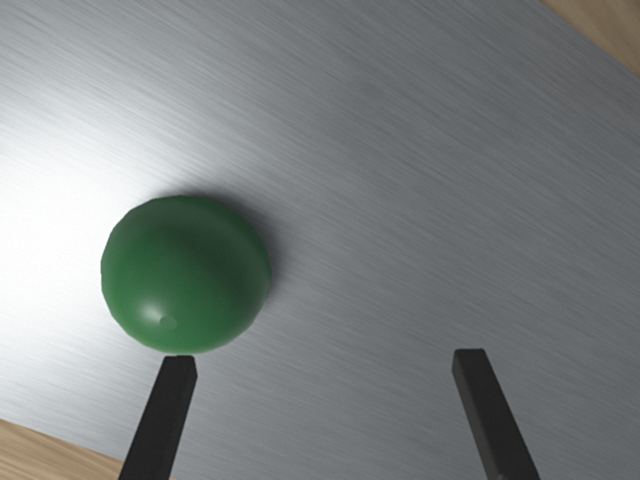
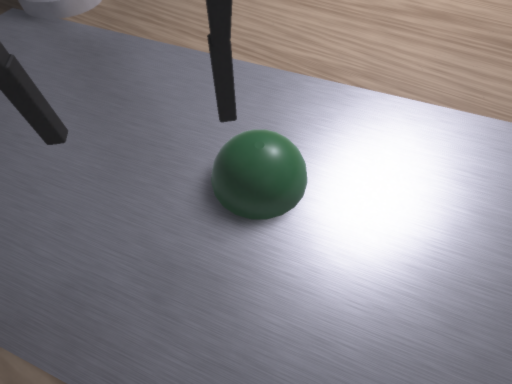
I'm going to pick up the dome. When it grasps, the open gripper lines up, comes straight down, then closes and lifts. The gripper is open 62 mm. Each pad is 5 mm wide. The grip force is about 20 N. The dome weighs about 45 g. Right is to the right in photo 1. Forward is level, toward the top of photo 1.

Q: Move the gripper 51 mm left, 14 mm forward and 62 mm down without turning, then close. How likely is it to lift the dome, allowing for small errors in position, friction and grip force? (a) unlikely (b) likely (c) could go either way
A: a
